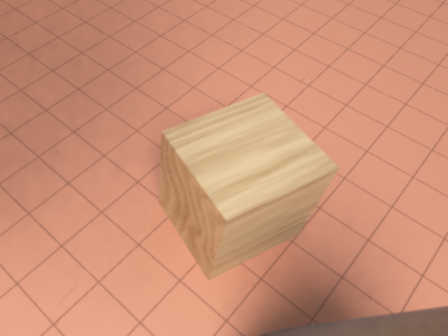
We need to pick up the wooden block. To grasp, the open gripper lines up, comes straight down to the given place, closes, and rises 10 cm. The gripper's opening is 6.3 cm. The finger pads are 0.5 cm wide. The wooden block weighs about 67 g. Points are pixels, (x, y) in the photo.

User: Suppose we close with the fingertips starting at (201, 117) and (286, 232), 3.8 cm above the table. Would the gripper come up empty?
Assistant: No
